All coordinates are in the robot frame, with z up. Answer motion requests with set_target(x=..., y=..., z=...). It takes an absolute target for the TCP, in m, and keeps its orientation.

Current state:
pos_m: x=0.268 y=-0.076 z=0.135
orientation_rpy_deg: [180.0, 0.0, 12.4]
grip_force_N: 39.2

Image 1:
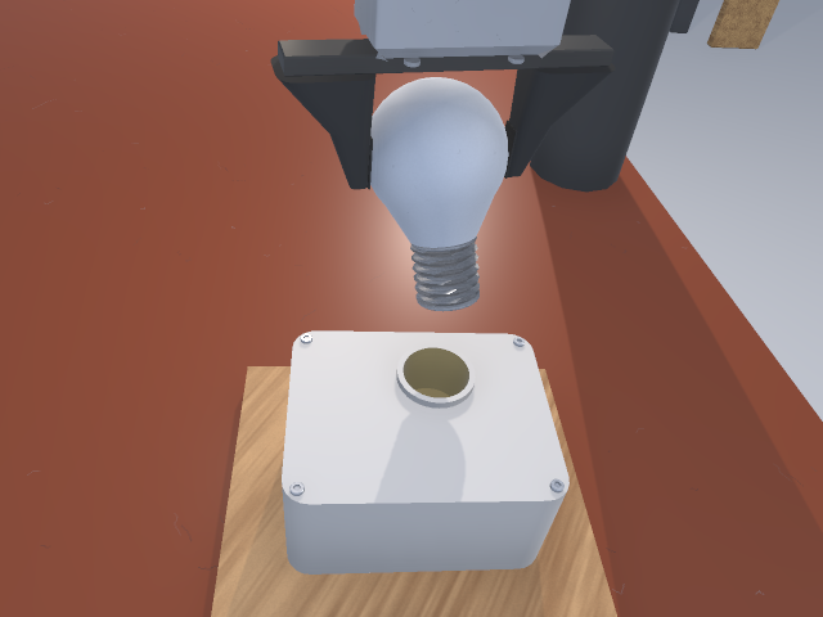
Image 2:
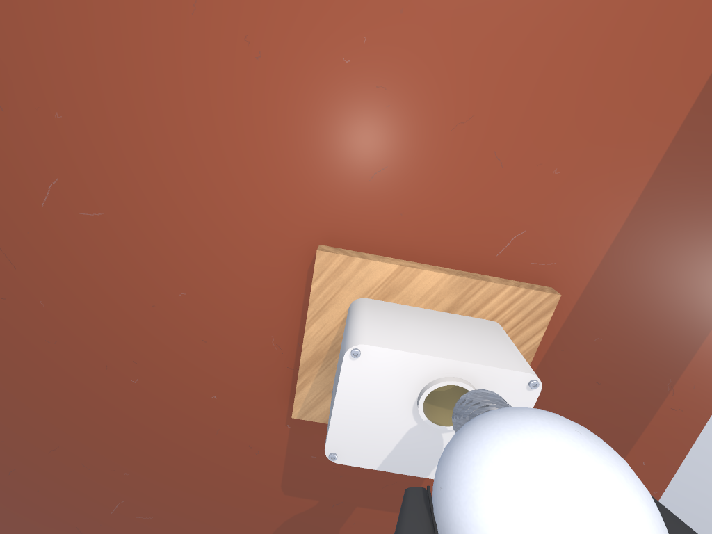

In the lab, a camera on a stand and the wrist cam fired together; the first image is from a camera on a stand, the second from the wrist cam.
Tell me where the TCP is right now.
x=0.268 y=-0.076 z=0.135
